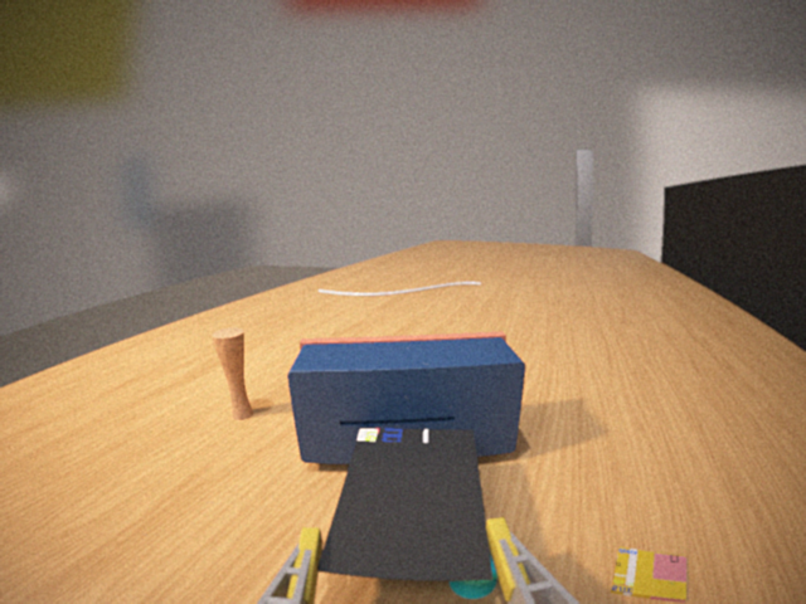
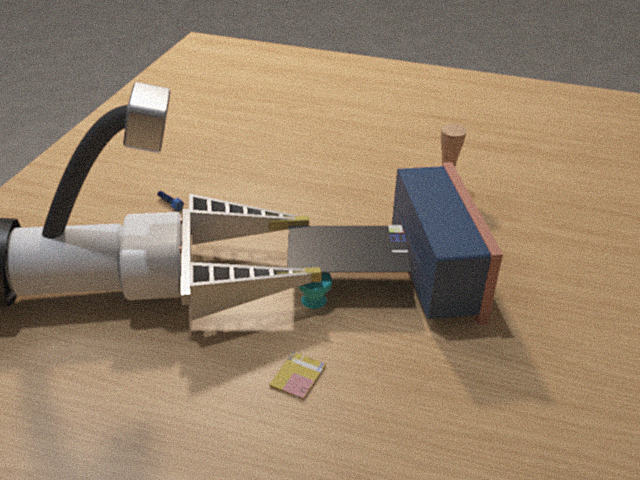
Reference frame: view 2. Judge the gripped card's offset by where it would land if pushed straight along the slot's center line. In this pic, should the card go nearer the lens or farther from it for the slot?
Farther
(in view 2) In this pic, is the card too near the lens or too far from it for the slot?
Too near
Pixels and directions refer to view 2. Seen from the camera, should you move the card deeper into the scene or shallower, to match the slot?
Deeper
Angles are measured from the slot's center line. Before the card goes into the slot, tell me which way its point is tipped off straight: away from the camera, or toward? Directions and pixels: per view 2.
Toward
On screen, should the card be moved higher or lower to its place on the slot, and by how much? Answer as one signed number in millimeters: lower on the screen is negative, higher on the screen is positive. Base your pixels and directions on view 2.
+7.7 mm
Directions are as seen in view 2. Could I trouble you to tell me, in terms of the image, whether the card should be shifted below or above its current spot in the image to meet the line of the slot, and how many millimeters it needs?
Above, 7.7 mm
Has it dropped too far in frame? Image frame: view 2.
Yes
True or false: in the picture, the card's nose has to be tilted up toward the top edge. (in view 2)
True
